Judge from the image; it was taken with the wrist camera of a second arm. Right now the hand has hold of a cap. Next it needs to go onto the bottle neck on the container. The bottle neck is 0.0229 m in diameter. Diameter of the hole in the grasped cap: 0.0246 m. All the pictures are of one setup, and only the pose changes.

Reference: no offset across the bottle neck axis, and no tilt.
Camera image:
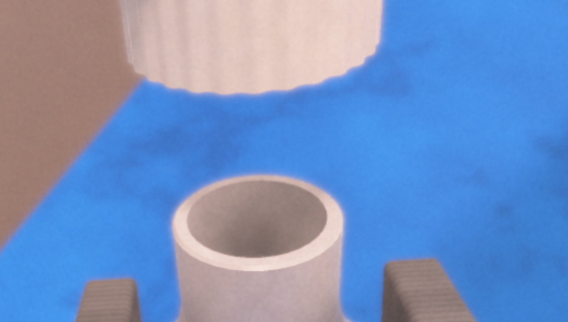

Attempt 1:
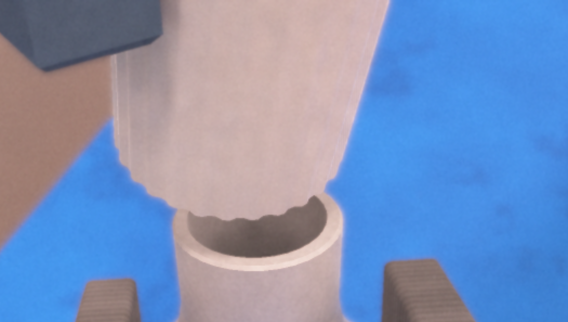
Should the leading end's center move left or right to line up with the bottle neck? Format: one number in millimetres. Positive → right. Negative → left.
3
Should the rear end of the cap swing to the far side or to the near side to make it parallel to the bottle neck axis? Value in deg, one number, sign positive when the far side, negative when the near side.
15
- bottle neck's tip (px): (256, 216)
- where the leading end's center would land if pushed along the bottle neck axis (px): (232, 218)
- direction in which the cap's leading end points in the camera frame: [-0.02, 0.61, 0.79]

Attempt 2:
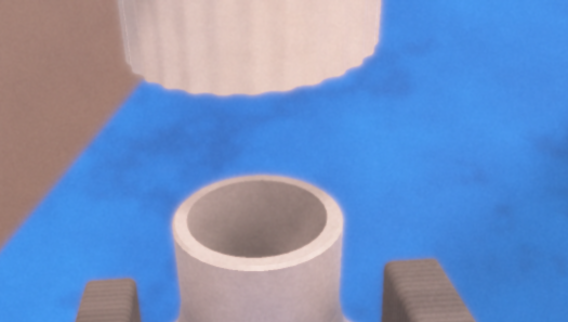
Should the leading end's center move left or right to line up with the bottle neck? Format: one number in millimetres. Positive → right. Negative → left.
0
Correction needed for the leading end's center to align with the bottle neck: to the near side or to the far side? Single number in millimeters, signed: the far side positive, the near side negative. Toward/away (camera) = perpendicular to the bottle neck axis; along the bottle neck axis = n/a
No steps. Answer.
0
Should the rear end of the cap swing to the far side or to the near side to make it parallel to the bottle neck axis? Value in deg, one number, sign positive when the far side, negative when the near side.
0
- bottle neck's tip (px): (256, 216)
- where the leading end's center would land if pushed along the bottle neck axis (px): (254, 217)
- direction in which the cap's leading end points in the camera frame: [0.11, 0.80, 0.60]

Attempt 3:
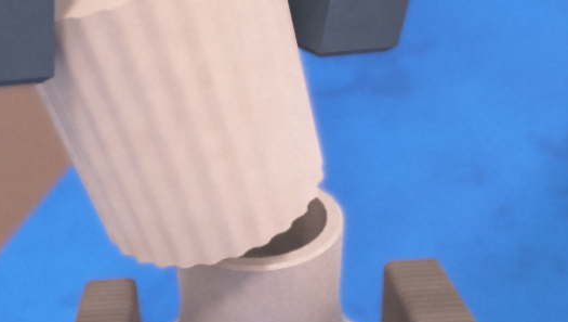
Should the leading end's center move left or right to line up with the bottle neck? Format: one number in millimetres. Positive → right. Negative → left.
6
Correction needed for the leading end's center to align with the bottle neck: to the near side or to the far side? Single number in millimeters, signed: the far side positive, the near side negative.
3
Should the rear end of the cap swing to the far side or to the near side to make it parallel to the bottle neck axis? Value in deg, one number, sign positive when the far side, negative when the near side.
5
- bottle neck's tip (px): (256, 216)
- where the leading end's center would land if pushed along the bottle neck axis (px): (213, 229)
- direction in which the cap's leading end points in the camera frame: [0.32, 0.71, 0.63]

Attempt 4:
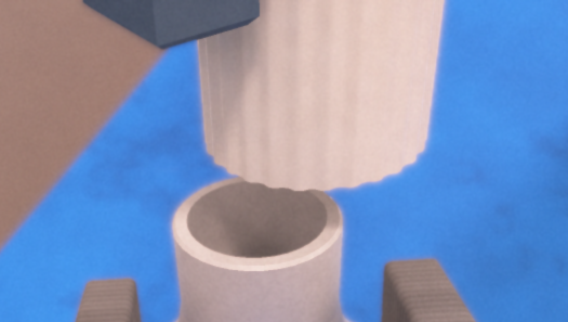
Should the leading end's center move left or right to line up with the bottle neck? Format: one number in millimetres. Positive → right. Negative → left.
-7
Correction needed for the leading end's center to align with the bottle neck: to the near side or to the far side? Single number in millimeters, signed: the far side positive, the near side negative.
-6
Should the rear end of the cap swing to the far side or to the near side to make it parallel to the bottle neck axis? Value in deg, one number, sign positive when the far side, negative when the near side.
0
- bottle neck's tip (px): (256, 216)
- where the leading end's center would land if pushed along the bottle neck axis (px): (311, 191)
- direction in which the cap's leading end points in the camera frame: [0.11, 0.80, 0.59]
